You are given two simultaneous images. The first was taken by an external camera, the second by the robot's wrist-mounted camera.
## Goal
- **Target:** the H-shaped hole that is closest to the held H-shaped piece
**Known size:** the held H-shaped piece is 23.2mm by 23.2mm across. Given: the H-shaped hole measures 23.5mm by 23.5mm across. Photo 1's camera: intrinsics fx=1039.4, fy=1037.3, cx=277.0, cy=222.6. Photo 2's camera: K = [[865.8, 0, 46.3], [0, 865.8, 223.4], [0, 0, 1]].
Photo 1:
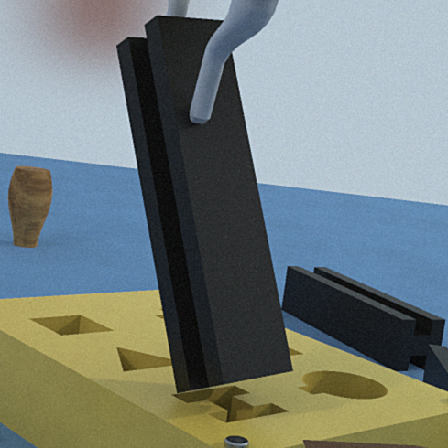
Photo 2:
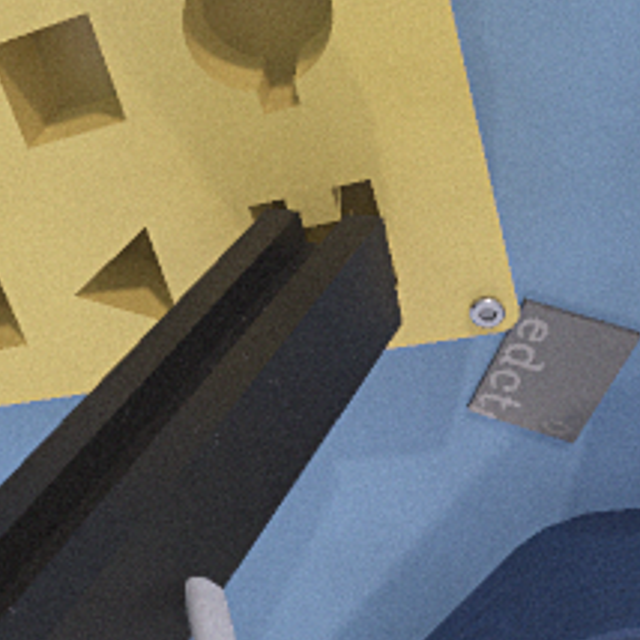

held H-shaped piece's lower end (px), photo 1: (234, 382)
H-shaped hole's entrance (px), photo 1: (230, 403)
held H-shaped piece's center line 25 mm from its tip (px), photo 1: (218, 292)
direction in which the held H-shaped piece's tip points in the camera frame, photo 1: [0.19, 0.97, -0.14]
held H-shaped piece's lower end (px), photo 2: (333, 264)
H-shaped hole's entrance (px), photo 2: (323, 245)
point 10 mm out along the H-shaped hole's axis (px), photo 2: (321, 269)
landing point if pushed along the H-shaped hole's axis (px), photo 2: (333, 248)
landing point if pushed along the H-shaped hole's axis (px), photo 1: (231, 405)
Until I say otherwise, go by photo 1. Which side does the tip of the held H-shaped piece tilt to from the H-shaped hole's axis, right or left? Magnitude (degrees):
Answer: 18° right
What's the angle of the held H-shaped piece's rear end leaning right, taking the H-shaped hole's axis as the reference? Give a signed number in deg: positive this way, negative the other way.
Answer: -18
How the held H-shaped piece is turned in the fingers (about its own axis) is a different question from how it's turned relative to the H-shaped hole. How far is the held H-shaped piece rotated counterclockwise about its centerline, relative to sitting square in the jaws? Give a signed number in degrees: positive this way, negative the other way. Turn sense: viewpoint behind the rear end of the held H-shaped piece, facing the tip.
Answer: 23
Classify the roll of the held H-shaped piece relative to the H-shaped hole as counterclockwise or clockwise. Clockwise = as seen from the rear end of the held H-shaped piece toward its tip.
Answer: clockwise
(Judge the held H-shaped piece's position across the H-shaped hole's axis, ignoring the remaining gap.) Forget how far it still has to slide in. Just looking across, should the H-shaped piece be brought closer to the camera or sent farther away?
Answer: farther away
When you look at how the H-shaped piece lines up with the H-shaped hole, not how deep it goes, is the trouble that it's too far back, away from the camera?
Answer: No
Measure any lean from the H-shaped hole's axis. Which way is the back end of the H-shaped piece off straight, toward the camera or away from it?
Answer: Away from the camera, by 17°.
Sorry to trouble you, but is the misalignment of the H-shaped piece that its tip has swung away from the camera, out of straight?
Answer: No
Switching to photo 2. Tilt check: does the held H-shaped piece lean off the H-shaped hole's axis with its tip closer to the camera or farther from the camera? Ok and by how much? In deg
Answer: 9° closer
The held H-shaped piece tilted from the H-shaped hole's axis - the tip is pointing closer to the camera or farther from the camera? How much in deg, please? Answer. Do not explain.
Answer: 9° closer
